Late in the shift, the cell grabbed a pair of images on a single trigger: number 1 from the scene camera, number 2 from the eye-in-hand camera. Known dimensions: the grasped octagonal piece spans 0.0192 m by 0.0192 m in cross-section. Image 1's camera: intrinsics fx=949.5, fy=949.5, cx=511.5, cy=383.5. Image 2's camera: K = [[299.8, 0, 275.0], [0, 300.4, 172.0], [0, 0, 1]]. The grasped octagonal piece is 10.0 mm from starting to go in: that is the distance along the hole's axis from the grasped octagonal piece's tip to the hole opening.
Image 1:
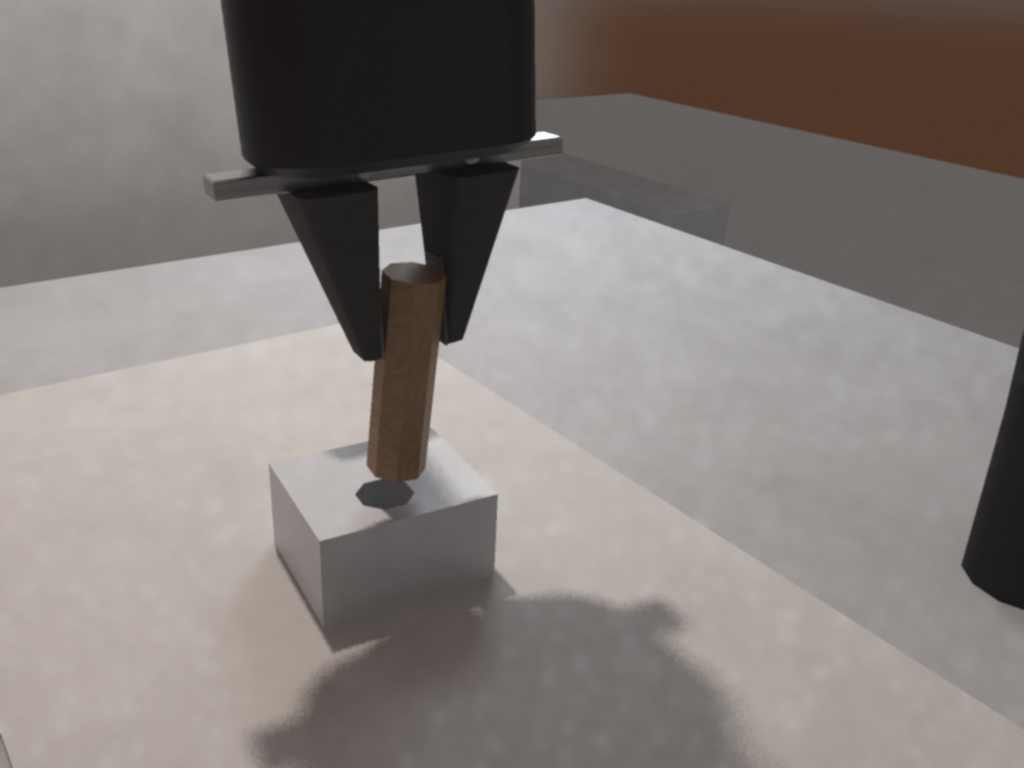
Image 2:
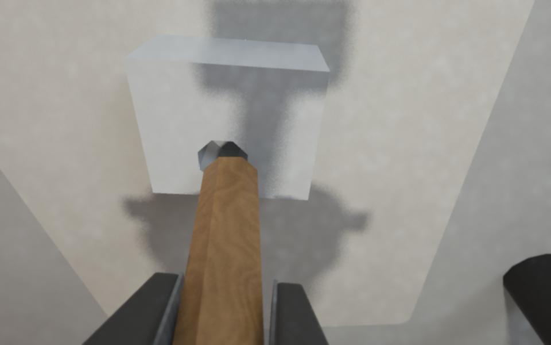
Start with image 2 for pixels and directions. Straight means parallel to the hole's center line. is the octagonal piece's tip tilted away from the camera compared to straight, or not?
no
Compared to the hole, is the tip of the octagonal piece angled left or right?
Left.
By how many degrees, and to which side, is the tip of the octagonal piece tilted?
5° to the left
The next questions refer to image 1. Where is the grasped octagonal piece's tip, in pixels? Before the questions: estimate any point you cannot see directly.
(395, 466)
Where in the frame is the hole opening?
(384, 493)
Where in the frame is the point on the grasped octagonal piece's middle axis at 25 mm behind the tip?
(401, 404)
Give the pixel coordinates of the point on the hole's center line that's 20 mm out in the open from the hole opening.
(384, 444)
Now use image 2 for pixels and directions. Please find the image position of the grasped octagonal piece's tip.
(231, 177)
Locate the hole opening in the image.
(223, 162)
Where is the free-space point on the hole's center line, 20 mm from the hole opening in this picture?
(215, 194)
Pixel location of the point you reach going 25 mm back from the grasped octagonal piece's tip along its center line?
(227, 230)
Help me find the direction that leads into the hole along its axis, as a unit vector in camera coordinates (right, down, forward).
[-0.01, -0.59, 0.81]
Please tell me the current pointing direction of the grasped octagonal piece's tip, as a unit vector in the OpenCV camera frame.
[-0.07, -0.63, 0.77]
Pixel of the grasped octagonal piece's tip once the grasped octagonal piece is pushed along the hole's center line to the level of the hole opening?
(234, 162)
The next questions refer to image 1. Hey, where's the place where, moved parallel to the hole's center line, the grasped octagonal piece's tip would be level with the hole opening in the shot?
(396, 490)
